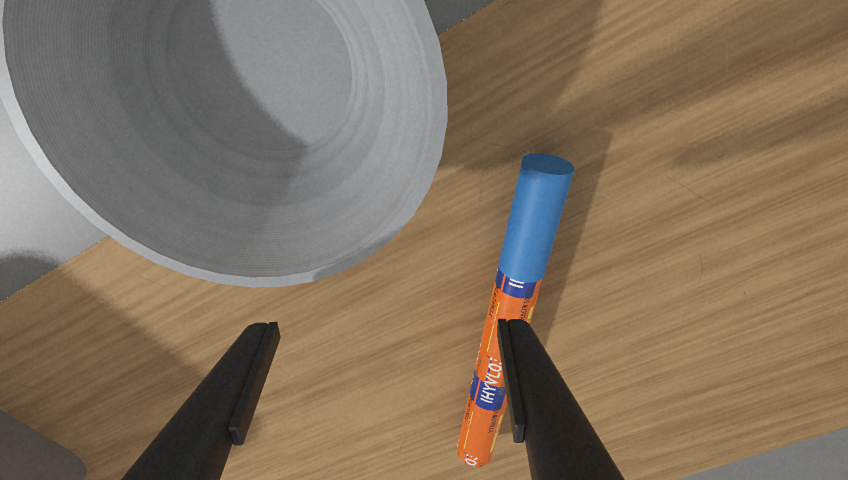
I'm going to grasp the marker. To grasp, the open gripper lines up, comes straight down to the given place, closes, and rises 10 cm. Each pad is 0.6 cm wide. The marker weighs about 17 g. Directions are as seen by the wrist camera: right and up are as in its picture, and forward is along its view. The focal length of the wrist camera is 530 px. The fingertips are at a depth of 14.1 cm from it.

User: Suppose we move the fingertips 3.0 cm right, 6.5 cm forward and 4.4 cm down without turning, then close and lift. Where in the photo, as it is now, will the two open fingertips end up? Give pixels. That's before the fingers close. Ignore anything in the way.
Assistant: (401, 412) and (550, 410)

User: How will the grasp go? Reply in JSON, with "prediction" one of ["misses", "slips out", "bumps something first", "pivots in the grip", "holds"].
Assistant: {"prediction": "misses"}

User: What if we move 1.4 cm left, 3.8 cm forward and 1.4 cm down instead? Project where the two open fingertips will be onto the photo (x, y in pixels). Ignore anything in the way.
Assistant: (268, 351) and (439, 349)

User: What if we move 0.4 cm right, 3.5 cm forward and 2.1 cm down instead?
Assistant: (321, 375) and (495, 373)
